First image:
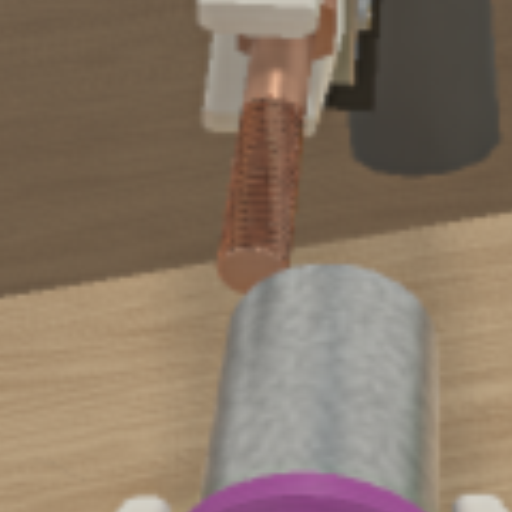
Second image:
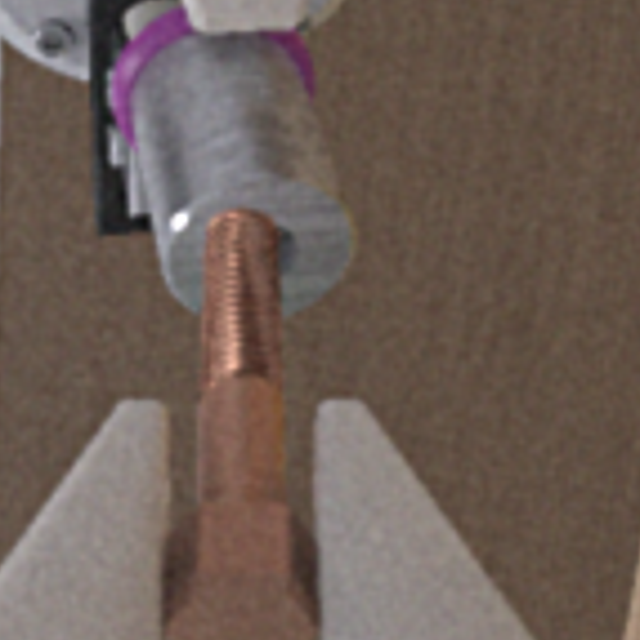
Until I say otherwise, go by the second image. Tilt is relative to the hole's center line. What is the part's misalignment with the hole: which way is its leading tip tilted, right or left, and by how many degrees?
Right, 10 degrees

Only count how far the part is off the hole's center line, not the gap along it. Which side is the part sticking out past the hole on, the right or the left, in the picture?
left

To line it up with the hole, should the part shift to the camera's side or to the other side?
the other side

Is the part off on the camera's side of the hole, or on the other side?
the camera's side
